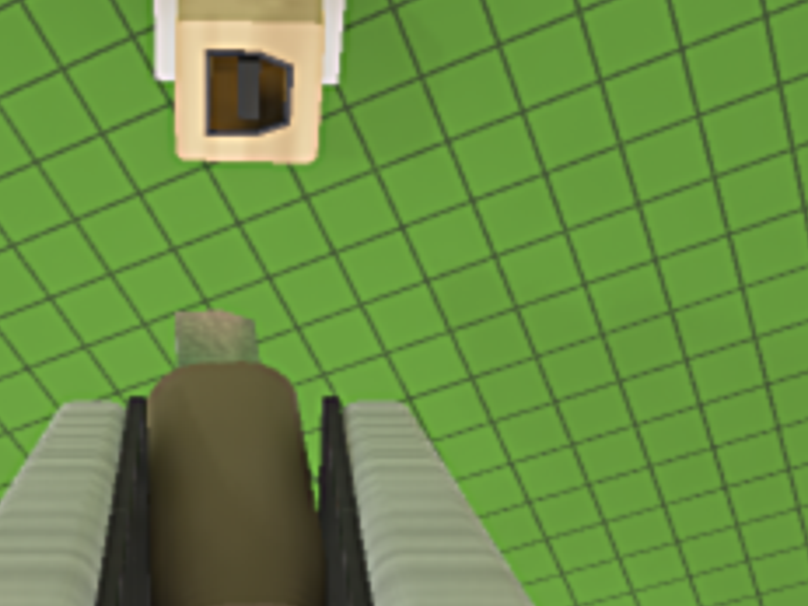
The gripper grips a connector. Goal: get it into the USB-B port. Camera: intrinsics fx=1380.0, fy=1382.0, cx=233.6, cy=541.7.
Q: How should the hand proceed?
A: Tilt the connector's back end 4° left and 9° to the far side, pivoting on its tip. Move the connector 3 mm right and 9 mm to the near side. Then guide it straight in.
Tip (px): (214, 347)
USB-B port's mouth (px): (248, 94)
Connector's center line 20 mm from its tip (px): (227, 476)
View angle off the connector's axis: 32°
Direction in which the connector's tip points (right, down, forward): [-0.06, -0.64, 0.77]
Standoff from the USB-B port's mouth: 29 mm
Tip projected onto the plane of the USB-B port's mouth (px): (221, 169)
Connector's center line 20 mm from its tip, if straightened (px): (209, 503)
